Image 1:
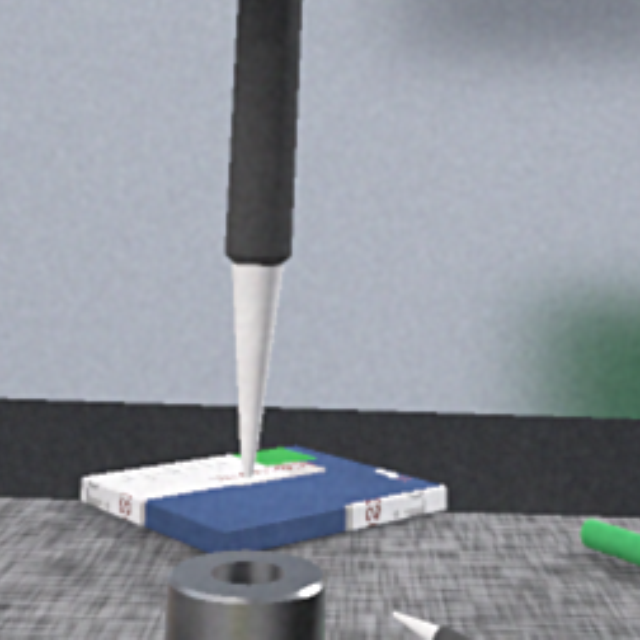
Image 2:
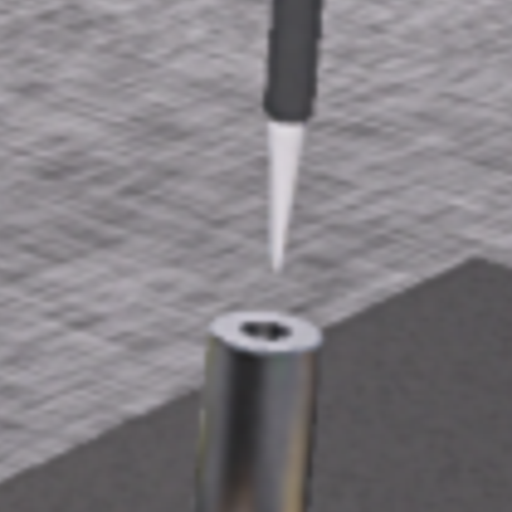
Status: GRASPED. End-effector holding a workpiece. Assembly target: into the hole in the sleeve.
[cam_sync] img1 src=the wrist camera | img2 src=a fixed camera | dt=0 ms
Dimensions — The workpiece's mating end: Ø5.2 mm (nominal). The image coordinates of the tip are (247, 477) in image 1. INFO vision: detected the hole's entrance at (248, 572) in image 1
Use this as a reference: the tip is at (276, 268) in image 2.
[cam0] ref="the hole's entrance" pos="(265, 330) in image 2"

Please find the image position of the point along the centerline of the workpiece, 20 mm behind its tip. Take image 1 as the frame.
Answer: (257, 273)
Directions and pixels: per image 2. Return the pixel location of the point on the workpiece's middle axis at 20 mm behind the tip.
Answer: (287, 125)
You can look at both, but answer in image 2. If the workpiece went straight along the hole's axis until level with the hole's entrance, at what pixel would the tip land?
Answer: (270, 330)
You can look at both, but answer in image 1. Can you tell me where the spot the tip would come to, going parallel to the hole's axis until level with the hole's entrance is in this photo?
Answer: (243, 570)
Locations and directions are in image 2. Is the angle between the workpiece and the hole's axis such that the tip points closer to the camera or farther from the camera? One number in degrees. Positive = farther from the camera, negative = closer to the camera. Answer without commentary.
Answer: 0
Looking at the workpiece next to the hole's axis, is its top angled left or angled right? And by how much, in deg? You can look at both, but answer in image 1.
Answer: 0 degrees
